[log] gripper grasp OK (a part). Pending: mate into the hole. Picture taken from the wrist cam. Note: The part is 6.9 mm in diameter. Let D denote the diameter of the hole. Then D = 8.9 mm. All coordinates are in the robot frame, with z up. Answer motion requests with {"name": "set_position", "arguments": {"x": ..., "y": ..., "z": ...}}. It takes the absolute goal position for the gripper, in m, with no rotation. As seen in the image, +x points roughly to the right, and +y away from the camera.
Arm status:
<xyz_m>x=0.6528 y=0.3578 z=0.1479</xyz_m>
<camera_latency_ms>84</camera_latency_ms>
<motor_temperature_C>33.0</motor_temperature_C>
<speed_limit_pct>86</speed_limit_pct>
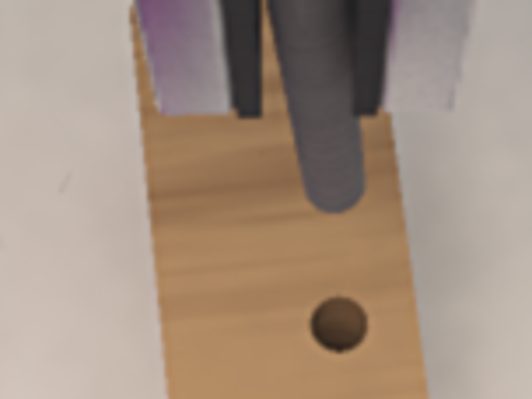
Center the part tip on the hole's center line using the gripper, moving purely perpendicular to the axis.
{"name": "set_position", "arguments": {"x": 0.6542, "y": 0.3570, "z": 0.1479}}
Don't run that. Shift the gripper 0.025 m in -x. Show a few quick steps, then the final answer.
Now at x=0.6528 y=0.3578 z=0.1479
Move by x=-0.0250 y=0.0000 z=0.0000
x: 0.6528 - 0.0250 = 0.6278
y: 0.3578 + 0.0000 = 0.3578
z: 0.1479 + 0.0000 = 0.1479
Answer: {"name": "set_position", "arguments": {"x": 0.6278, "y": 0.3578, "z": 0.1479}}
